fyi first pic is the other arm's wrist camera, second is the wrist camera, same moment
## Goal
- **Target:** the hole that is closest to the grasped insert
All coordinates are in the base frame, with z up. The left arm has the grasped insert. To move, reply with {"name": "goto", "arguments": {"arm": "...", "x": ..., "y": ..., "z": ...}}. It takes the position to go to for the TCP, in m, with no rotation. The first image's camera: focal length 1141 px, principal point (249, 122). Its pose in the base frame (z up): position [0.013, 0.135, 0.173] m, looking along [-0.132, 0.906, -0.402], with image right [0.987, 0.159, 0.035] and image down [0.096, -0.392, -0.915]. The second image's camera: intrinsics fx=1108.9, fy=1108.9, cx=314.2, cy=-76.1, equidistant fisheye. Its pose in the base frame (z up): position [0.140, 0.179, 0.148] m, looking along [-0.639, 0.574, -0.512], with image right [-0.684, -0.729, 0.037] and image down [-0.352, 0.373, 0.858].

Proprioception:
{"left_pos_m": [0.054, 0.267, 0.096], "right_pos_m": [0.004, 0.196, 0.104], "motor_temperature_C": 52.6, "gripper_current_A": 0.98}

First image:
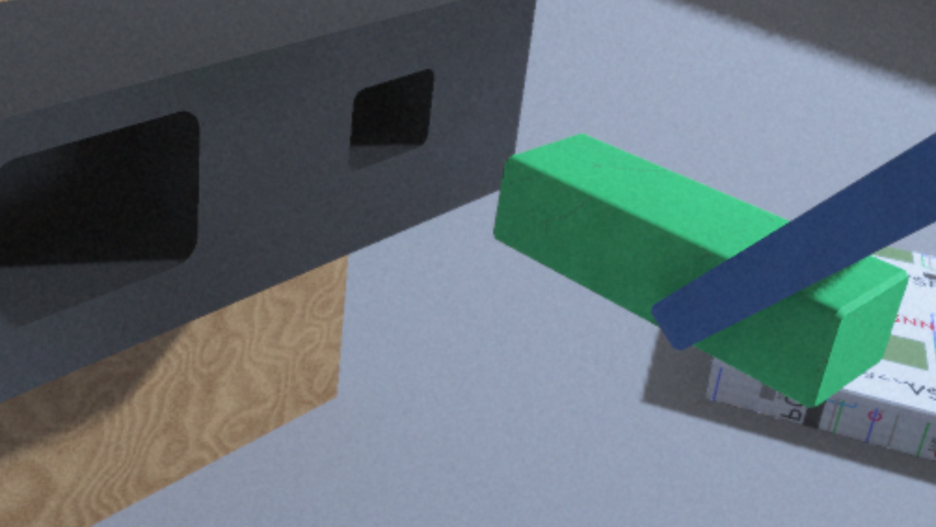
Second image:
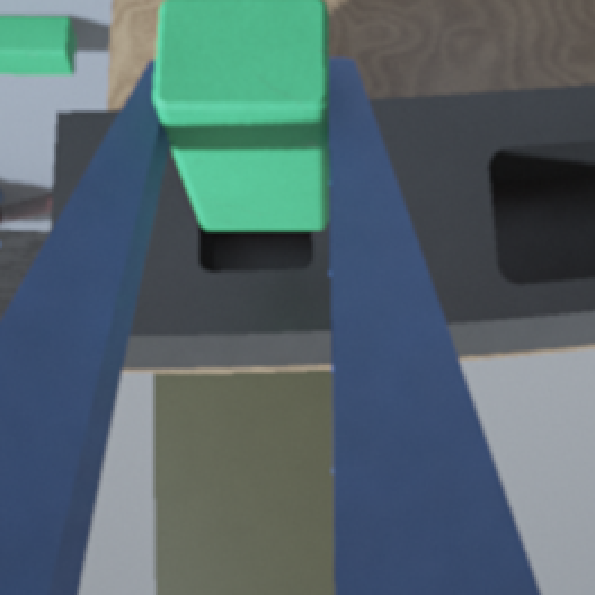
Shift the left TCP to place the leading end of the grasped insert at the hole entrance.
{"name": "goto", "arguments": {"arm": "left", "x": 0.032, "y": 0.291, "z": 0.094}}
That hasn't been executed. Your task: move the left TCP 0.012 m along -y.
{"name": "goto", "arguments": {"arm": "left", "x": 0.054, "y": 0.255, "z": 0.096}}
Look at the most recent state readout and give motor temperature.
52.6 C
